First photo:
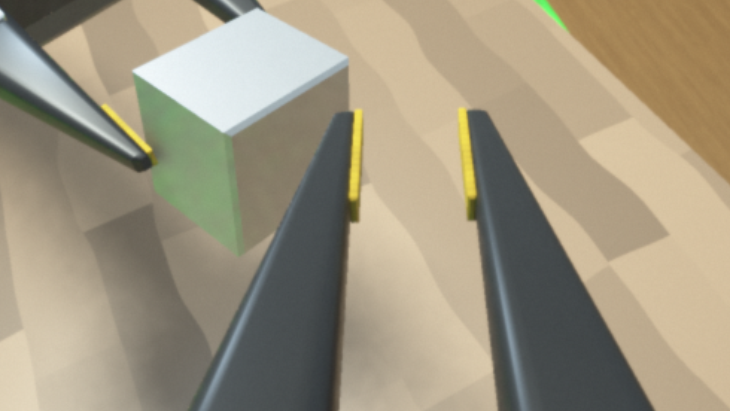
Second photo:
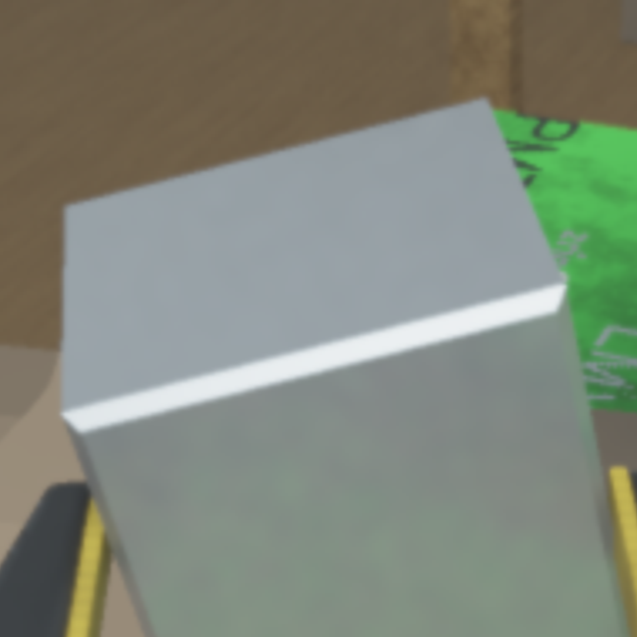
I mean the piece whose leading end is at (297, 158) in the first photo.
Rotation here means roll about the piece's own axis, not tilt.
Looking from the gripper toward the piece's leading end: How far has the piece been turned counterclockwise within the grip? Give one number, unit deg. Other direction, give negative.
12
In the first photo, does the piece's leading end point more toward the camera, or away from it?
Toward
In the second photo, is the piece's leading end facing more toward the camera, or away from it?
Away
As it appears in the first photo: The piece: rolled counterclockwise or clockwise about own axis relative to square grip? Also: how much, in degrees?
Clockwise, 12°
